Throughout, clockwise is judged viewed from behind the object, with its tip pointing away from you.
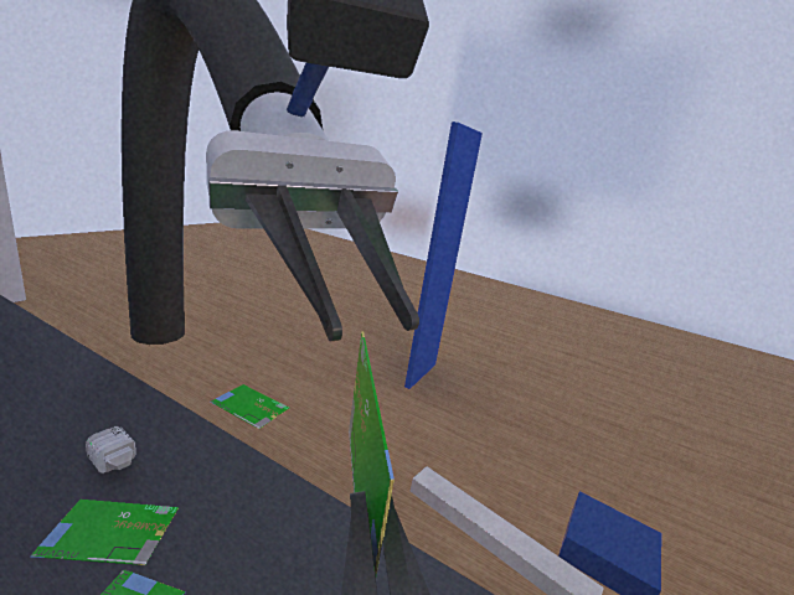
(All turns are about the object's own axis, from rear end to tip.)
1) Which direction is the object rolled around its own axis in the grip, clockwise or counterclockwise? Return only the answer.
clockwise

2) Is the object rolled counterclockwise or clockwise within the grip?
clockwise
